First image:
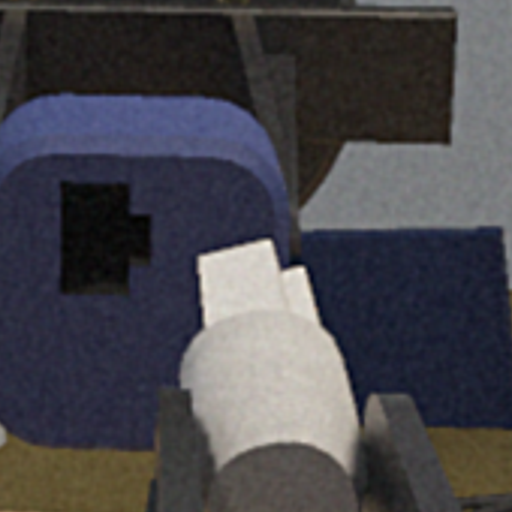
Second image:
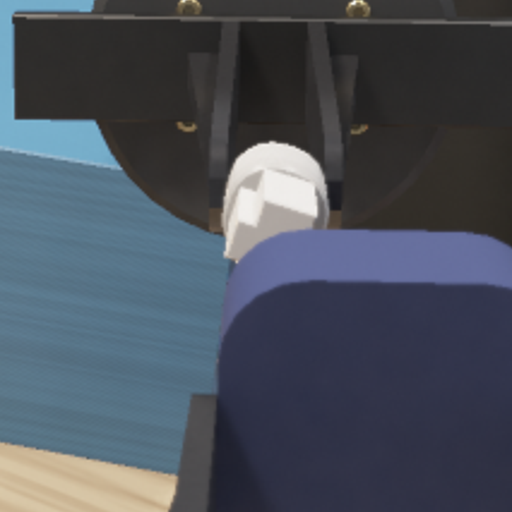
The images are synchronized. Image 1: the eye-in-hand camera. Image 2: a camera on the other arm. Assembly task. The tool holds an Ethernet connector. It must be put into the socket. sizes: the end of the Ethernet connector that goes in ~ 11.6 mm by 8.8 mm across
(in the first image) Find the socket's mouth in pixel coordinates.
(95, 239)

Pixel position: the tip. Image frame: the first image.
(250, 305)

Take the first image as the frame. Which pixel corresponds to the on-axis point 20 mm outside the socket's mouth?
(91, 316)

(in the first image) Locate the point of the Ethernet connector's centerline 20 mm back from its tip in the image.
(268, 413)

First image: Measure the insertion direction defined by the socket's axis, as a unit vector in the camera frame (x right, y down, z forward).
[0.05, -0.18, 0.98]

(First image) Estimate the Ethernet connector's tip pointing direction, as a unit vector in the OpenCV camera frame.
[0.06, -0.22, 0.97]

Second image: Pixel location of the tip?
(275, 252)

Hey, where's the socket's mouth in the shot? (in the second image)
(417, 325)

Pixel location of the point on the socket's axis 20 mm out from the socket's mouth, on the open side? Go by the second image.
(398, 259)

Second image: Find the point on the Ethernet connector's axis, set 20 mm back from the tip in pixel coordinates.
(275, 207)

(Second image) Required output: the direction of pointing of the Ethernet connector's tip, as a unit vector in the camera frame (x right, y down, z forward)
[-0.04, 0.14, -0.99]

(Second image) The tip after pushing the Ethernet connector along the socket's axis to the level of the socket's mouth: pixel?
(276, 313)

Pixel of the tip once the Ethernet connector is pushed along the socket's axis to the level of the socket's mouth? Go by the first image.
(236, 233)

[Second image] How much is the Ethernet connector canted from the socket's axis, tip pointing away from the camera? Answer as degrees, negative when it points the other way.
-2

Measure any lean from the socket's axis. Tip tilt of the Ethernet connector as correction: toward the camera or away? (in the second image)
As correction, the tip should be tilted 2° away from the camera.

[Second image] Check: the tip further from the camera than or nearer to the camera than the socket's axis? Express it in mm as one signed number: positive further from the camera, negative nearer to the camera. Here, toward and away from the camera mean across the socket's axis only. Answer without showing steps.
-3.5

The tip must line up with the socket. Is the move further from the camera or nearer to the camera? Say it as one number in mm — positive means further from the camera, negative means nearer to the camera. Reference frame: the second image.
3.5

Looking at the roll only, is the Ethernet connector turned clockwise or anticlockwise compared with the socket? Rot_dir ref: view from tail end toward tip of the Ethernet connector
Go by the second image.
anticlockwise

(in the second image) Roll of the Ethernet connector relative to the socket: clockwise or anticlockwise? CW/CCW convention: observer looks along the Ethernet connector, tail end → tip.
anticlockwise

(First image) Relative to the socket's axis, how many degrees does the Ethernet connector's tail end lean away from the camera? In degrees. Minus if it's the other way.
2

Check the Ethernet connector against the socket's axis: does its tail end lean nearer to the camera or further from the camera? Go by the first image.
further

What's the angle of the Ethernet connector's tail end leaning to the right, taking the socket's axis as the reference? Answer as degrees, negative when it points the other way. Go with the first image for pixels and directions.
-1
